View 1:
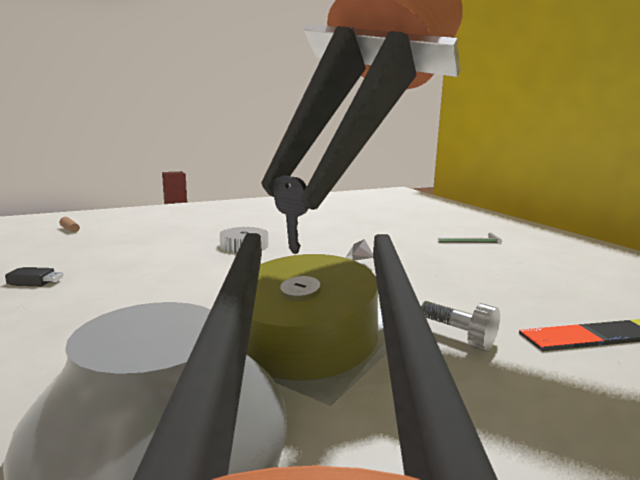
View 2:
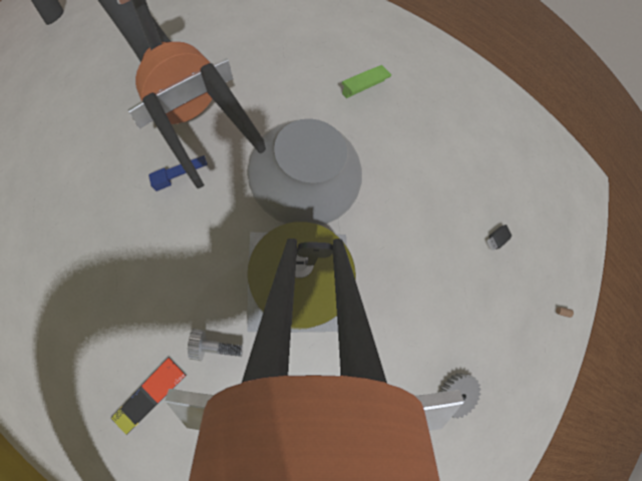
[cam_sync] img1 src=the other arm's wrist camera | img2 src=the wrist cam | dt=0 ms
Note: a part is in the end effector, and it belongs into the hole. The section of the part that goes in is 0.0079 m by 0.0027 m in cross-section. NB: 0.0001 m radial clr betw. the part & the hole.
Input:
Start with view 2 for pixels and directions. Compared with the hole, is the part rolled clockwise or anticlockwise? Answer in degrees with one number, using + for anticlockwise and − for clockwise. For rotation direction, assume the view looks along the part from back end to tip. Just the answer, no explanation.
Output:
-1.6
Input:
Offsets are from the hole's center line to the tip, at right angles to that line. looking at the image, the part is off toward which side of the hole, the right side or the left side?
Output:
the right side
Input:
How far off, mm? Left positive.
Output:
-5.8 mm
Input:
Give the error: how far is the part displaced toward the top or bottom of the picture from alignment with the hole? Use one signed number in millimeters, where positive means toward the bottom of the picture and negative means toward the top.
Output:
+5.3 mm
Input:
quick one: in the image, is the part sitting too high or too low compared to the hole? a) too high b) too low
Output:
b
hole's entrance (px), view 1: (300, 285)
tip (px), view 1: (295, 253)
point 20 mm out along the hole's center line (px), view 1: (297, 254)
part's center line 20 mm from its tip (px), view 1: (292, 221)
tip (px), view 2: (308, 264)
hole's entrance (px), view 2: (299, 262)
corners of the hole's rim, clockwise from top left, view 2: (294, 261), (304, 261), (304, 264), (294, 264)
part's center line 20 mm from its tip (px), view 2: (311, 257)
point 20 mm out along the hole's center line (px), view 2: (301, 256)
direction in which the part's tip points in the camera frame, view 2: [-0.14, 0.32, 0.94]
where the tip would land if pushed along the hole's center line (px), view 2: (306, 269)
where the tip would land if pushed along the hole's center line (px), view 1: (298, 279)
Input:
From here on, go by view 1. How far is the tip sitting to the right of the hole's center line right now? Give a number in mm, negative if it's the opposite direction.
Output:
-1.1
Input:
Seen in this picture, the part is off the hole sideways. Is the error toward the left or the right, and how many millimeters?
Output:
Toward the left, 1.1 mm
